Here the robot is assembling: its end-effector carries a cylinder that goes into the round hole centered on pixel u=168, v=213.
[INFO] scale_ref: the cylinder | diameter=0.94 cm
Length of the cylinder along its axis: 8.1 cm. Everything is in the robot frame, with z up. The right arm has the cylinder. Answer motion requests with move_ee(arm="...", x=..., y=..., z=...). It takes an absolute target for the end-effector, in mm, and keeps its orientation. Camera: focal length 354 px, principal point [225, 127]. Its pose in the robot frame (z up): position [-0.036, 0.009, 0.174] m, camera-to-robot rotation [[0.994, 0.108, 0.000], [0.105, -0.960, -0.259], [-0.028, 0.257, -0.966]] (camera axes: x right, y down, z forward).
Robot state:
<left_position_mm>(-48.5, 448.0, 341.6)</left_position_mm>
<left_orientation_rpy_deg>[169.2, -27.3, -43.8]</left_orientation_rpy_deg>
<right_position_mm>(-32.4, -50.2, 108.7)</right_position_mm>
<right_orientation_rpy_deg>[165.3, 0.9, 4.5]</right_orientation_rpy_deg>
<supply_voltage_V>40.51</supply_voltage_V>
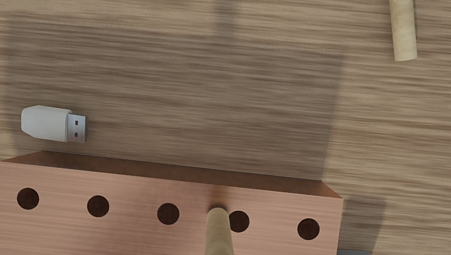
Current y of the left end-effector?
448.0 mm
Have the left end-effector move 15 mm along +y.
move_ee(arm="left", x=-48.5, y=463.0, z=341.6)
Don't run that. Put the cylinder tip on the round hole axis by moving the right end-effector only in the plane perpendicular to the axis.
move_ee(arm="right", x=-53.6, y=-51.7, z=109.0)
